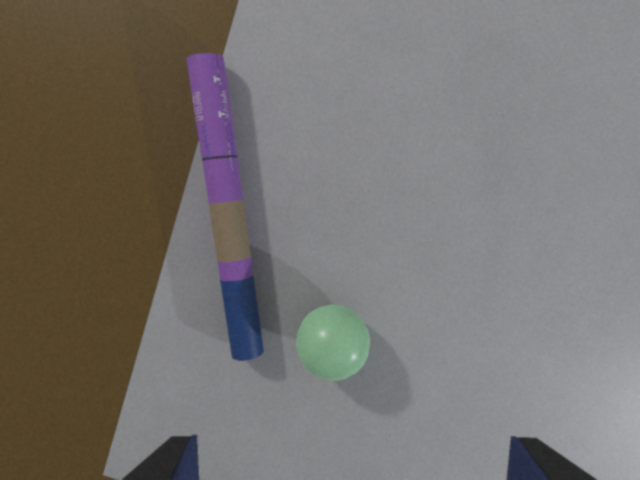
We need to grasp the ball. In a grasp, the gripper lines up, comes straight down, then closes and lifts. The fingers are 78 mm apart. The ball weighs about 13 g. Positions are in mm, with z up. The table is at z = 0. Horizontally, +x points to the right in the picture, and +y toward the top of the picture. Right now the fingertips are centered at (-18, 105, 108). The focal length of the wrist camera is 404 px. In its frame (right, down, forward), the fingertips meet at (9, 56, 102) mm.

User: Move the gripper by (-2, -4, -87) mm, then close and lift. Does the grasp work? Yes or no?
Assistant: Yes

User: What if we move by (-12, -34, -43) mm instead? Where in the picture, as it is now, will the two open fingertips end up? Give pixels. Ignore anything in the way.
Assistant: (204, 459) and (414, 460)

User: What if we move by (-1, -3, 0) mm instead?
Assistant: (196, 471) and (503, 472)
